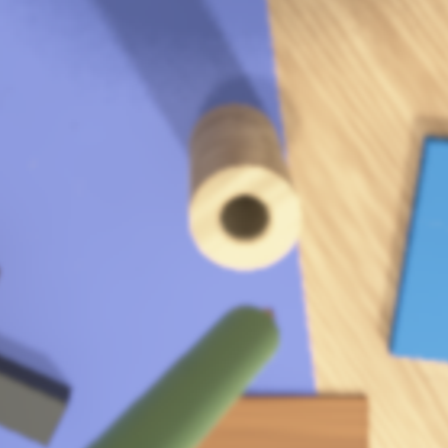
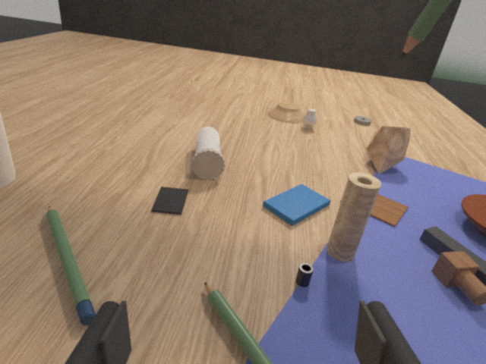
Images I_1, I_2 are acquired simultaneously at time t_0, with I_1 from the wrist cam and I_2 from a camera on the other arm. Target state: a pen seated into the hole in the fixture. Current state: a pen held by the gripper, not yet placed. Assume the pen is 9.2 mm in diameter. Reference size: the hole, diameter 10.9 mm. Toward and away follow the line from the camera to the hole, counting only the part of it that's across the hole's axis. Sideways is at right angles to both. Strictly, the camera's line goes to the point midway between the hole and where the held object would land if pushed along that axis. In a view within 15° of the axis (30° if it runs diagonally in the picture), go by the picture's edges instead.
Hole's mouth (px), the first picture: (244, 218)
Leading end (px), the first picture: (271, 310)
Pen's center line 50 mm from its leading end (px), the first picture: (162, 426)
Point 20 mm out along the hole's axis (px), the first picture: (248, 245)
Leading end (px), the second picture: (401, 56)
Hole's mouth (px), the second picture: (364, 180)
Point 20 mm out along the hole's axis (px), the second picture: (373, 156)
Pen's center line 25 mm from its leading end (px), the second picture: (430, 14)
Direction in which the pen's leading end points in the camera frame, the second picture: [-0.32, 0.67, 0.67]
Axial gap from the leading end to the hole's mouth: 89.6 mm
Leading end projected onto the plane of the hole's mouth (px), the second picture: (358, 185)
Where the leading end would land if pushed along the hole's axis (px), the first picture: (245, 171)

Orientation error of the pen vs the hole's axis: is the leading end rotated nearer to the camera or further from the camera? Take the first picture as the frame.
Further

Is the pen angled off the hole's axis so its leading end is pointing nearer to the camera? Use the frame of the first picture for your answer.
No

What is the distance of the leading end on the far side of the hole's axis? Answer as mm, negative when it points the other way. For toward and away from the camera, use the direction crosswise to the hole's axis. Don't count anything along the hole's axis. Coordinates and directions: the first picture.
-10.7

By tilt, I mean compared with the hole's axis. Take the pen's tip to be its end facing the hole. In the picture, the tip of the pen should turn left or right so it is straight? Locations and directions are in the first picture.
left

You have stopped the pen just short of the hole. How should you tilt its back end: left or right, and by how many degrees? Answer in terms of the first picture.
Right, 18°

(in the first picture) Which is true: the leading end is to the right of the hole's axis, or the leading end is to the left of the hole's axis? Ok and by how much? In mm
Right, 1.9 mm

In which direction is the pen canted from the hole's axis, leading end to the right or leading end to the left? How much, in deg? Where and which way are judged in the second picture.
Left, 17°

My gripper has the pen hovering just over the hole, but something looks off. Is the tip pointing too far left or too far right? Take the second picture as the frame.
Too far left.
